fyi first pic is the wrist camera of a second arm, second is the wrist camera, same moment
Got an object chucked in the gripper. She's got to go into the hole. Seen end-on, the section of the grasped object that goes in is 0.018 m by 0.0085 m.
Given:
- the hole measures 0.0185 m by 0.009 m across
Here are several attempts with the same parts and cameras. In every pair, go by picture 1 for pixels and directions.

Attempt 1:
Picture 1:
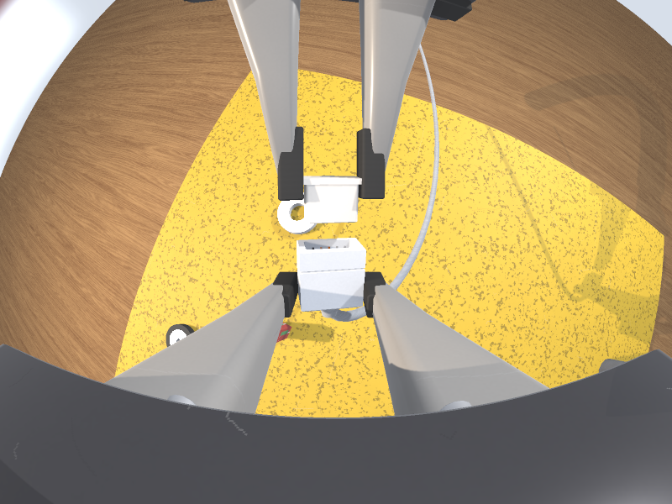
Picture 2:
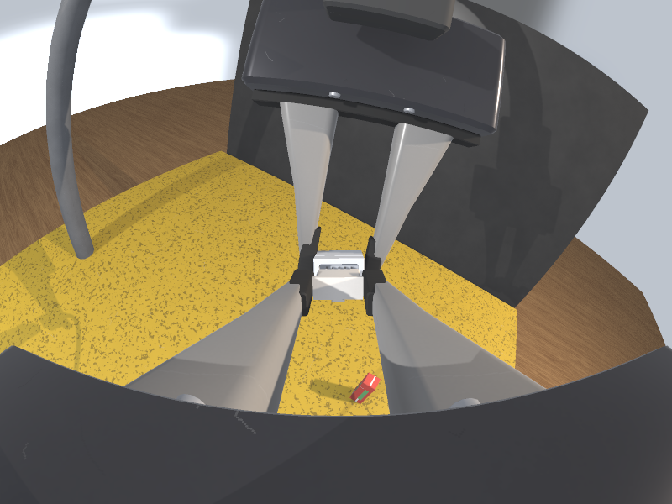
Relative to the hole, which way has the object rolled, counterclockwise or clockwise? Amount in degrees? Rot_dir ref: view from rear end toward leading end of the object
0 deg
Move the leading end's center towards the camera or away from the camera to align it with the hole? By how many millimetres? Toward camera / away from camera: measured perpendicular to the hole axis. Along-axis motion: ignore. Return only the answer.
0.0 mm
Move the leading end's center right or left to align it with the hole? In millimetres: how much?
0.0 mm
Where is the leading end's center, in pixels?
(330, 220)
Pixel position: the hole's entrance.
(329, 244)
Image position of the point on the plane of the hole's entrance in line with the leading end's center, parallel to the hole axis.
(329, 244)

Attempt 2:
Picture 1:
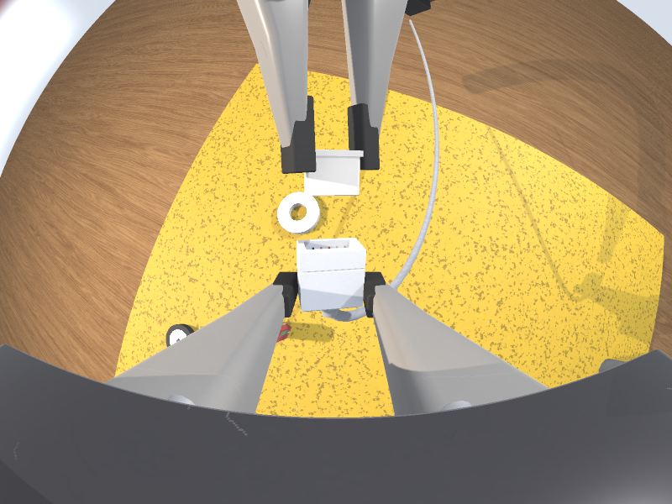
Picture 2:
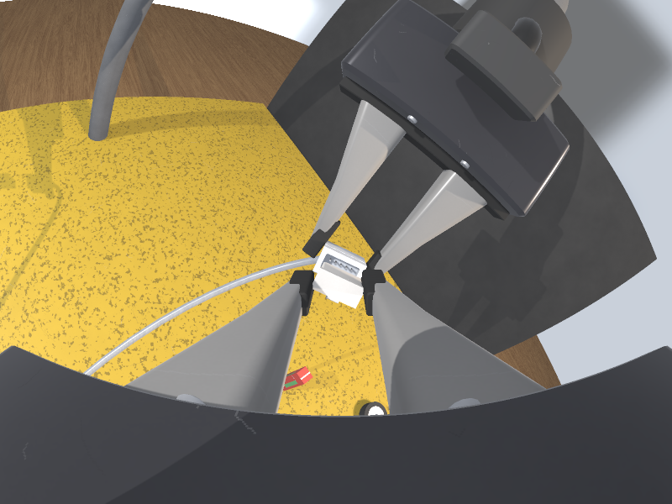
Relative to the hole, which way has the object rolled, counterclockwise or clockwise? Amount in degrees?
0 deg
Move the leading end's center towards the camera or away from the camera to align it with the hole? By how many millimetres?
0.0 mm
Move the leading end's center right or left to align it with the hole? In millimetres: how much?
0.2 mm left
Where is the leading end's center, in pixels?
(331, 194)
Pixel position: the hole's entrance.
(329, 244)
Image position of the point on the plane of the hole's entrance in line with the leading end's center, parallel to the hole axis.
(330, 244)

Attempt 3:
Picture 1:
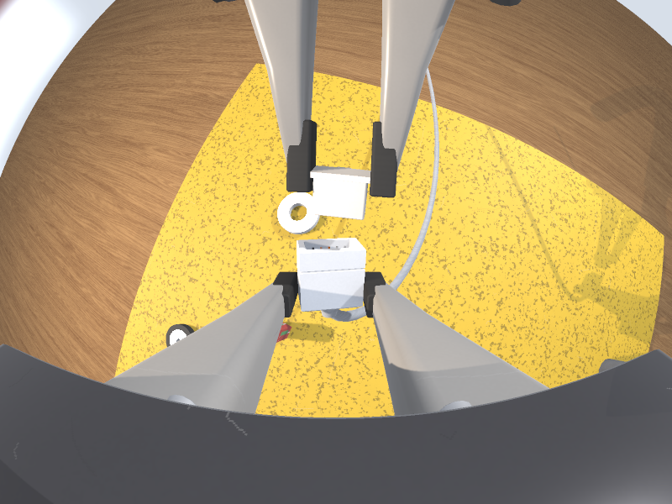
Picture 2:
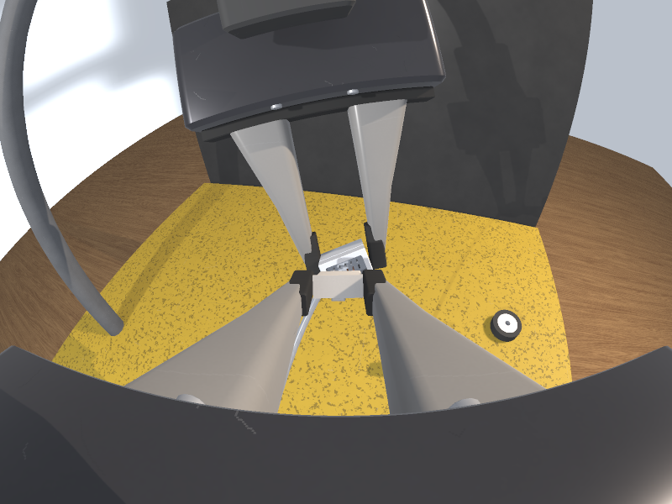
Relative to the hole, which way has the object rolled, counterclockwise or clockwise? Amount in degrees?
20 deg clockwise
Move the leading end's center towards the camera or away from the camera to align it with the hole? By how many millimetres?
0.4 mm towards
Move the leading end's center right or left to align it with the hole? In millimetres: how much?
3.2 mm left
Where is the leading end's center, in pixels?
(339, 212)
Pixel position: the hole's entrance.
(329, 244)
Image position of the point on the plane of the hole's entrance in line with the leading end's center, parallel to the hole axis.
(338, 244)

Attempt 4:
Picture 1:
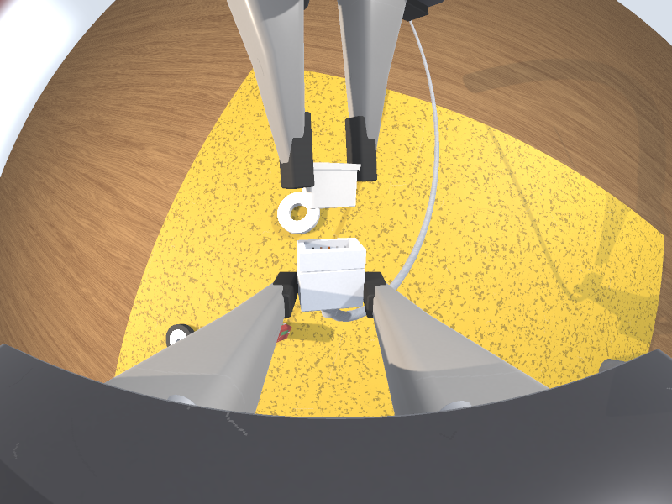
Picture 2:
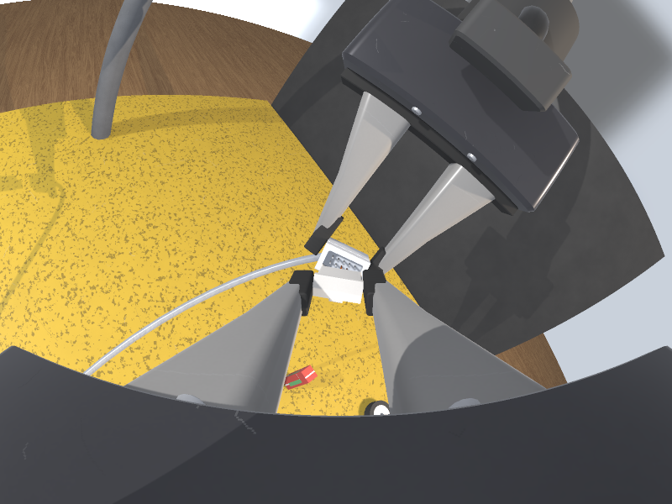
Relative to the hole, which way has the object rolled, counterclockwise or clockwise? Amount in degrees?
16 deg counterclockwise
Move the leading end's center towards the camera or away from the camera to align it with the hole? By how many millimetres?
2.0 mm towards
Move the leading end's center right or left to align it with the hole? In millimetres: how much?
0.6 mm right
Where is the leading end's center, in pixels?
(328, 206)
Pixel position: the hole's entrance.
(329, 244)
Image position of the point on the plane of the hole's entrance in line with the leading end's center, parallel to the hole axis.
(328, 242)

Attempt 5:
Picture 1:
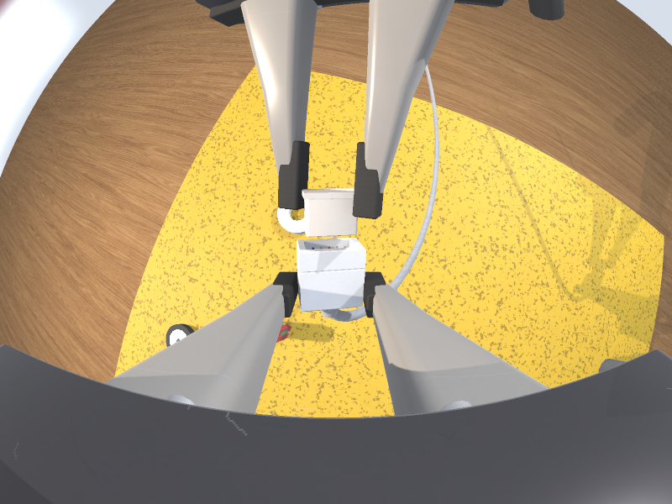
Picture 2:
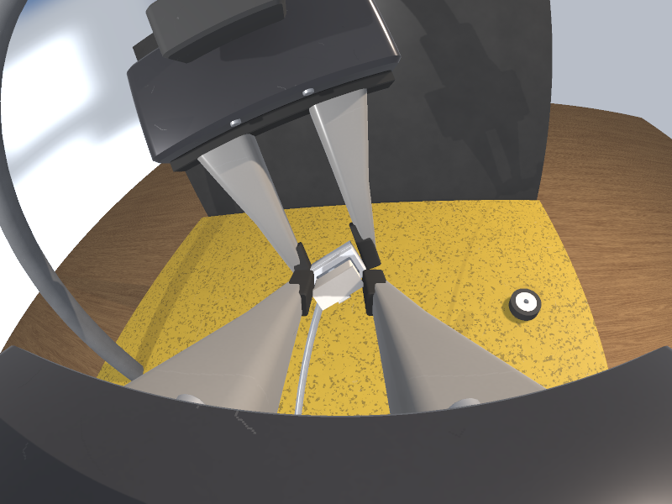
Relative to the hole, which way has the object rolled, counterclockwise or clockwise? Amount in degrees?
0 deg
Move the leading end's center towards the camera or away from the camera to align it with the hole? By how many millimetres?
0.0 mm
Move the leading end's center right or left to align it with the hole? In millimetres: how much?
0.1 mm left
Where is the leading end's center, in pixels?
(330, 232)
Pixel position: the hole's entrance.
(329, 244)
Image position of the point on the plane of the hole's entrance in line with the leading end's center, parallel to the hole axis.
(330, 244)

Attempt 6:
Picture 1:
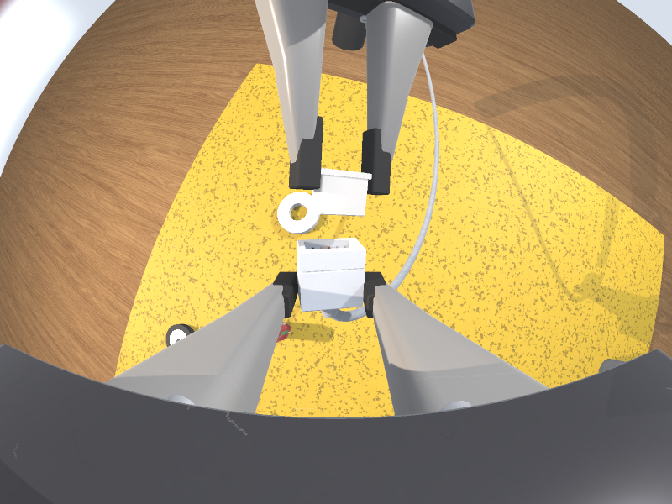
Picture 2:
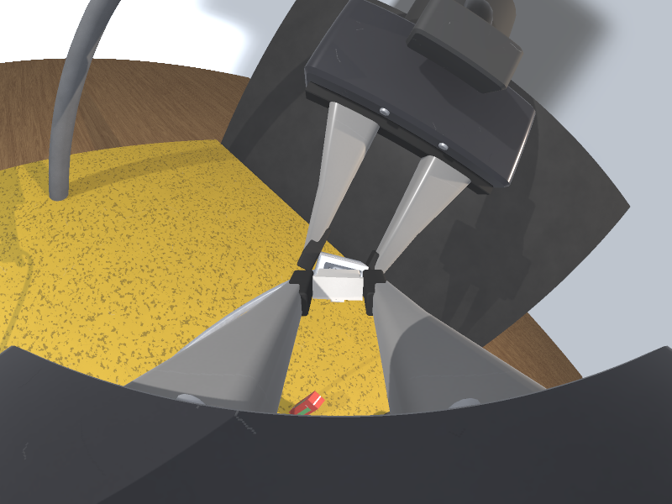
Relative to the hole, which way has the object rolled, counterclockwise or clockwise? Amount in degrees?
13 deg counterclockwise
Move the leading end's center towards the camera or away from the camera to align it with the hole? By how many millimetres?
0.6 mm towards
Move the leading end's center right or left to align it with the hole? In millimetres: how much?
2.6 mm left
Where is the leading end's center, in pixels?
(337, 214)
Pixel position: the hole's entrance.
(329, 244)
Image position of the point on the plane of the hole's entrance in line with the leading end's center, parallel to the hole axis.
(337, 243)
